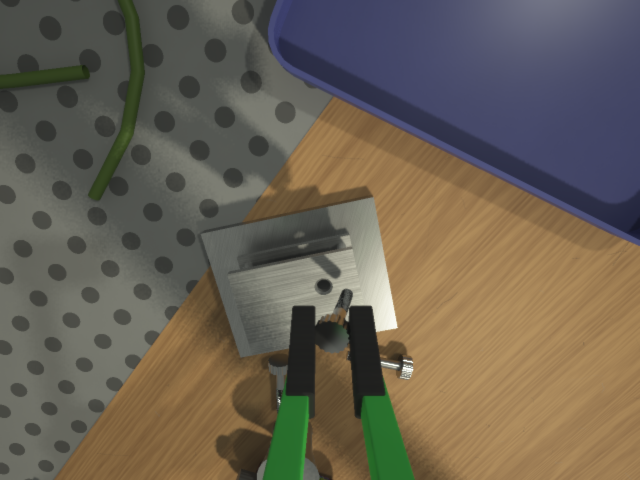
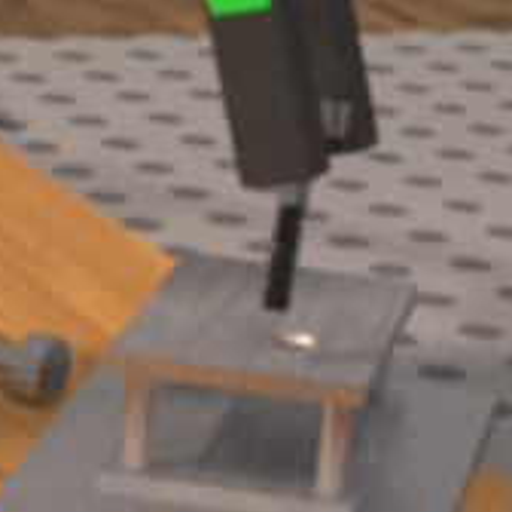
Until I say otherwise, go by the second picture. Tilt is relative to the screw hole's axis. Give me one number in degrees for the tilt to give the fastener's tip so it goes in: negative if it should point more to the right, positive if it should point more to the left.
-4°

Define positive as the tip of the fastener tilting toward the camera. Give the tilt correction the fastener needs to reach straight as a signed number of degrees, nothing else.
-12

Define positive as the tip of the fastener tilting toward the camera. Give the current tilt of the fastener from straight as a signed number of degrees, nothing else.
12

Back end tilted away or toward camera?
away

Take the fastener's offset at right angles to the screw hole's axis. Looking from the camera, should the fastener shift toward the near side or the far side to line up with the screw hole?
Far side

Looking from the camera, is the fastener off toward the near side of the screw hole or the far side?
Near side

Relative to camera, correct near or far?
Far

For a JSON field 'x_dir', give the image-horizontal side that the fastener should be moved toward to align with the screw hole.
right
